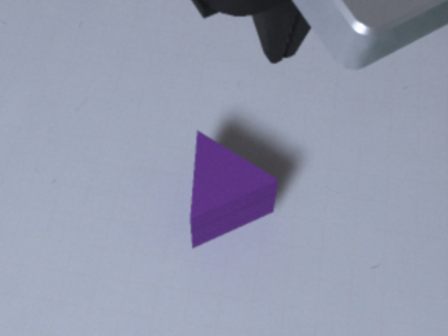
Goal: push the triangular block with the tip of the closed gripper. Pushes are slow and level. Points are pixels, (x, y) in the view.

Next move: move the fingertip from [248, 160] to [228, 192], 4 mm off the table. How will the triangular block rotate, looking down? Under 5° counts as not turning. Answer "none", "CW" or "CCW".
none

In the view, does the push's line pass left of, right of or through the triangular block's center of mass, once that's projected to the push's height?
Through it
